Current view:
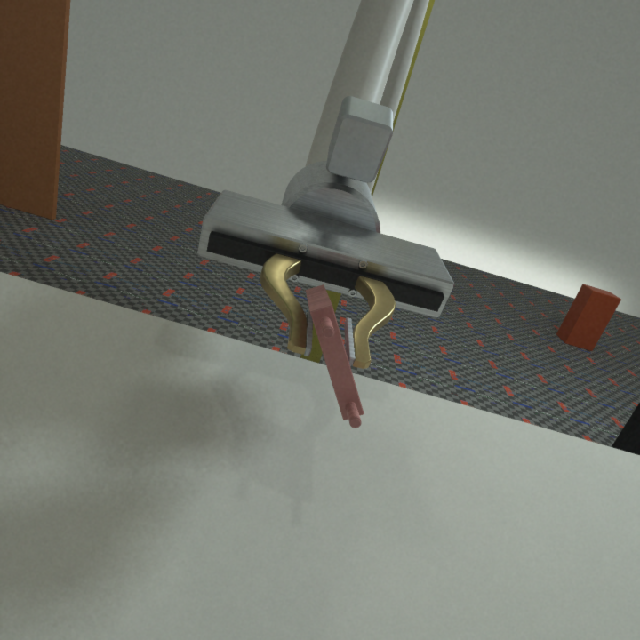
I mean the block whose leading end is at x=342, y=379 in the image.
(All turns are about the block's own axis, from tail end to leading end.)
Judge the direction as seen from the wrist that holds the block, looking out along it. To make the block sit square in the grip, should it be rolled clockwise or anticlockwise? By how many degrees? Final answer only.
Anticlockwise, 32°
